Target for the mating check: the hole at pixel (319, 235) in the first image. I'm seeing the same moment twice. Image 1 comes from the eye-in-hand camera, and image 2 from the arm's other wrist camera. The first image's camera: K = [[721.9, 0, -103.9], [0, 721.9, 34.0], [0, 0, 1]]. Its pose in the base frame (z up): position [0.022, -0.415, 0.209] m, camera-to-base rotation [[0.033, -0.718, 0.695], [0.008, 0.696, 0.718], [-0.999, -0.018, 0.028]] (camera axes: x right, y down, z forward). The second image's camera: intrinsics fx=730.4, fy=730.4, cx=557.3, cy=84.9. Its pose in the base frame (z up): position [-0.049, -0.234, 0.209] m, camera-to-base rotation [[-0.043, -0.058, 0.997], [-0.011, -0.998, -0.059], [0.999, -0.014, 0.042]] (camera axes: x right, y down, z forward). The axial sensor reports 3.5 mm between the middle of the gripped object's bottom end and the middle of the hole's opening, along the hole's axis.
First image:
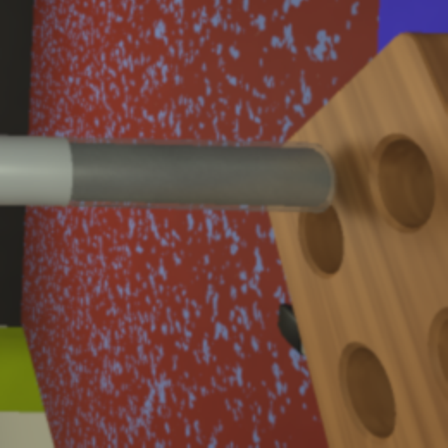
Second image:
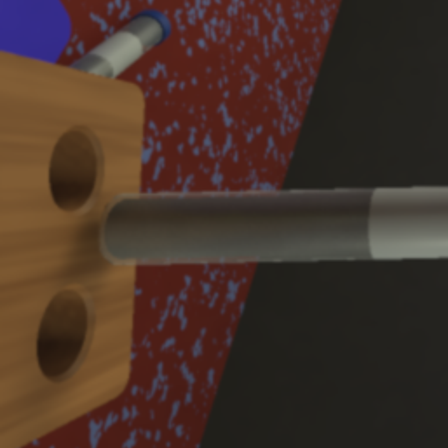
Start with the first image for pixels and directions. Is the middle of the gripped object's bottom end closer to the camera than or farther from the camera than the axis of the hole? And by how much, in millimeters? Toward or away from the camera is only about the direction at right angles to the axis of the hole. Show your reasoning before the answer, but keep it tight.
The first image: tip at (319, 177), hole at (319, 235)
The second image: tip at (116, 229), hole at (78, 170)
Let g be the gap along the axis, d the offset away from the first image's camera, and s the offset downward in the first image
s ≈ -13.1 mm
In the first image it looks -1.3 mm out along the axis: 0.88 g + 0.47 d + 0.02 s = -1.3
In the second image it looks 13.0 mm across the axis (down is positive): -0.93 d - 0.38 s = 13.0
Solving: g = 3.4 mm, d = -8.6 mm
=> Closer, 8.6 mm
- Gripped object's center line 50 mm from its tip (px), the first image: (96, 172)
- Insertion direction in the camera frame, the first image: [1.00, 0.02, -0.03]
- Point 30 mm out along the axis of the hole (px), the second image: (223, 168)
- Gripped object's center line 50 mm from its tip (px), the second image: (344, 224)
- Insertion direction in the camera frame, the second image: [-1.00, 0.01, -0.04]
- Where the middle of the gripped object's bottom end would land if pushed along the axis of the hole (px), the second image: (100, 229)
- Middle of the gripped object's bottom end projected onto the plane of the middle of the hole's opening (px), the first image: (334, 177)
